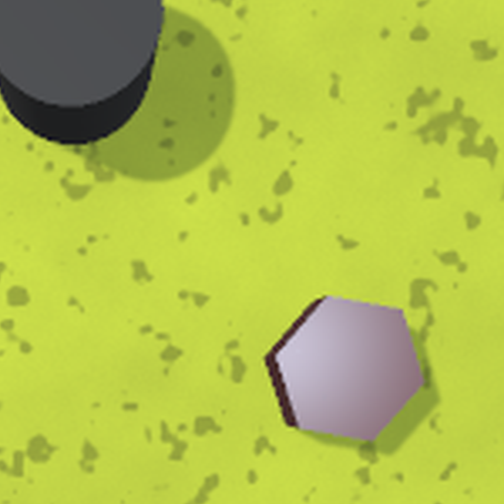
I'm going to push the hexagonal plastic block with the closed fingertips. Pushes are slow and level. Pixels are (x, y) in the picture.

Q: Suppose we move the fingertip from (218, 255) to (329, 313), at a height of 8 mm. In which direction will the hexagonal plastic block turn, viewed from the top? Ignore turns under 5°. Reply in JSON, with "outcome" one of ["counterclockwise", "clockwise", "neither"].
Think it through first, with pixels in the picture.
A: In the picture, it goes mostly right.
The center of mass is at (341, 369).
The push's line passes above the center of mass.
Pushing right, above the center of mass, turns it clockwise.
Answer: {"outcome": "clockwise"}
